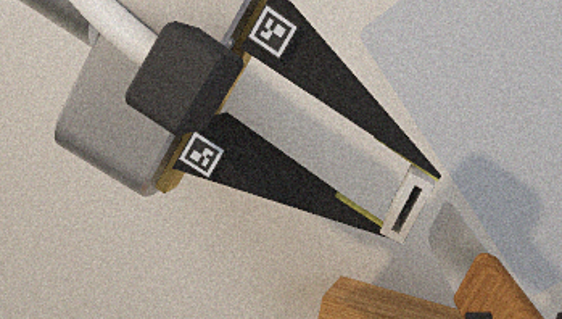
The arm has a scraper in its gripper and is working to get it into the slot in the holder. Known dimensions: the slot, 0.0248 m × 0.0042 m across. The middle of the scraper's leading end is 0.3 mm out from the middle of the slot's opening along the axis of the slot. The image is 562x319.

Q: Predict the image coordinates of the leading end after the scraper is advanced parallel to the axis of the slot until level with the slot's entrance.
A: (436, 216)
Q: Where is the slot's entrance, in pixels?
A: (406, 210)
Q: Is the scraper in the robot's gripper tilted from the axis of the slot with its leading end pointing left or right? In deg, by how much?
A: left, 11.8 degrees
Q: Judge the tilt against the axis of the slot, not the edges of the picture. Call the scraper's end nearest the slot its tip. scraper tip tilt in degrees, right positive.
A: -11.8
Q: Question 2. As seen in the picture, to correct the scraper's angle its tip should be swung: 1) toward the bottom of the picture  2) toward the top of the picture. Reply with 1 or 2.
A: 1
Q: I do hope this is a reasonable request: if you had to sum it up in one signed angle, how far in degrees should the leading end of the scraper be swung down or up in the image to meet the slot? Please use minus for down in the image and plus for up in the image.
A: -5.1°
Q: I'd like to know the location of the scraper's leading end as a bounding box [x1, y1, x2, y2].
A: [428, 202, 444, 231]
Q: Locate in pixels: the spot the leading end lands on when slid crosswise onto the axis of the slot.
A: (406, 210)
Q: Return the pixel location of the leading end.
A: (436, 217)
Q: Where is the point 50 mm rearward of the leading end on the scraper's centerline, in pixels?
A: (464, 261)
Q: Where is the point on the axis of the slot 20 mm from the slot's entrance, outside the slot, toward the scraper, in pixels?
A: (404, 221)
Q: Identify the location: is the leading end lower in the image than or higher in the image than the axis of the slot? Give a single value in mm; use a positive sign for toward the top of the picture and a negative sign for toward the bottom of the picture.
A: -3.2
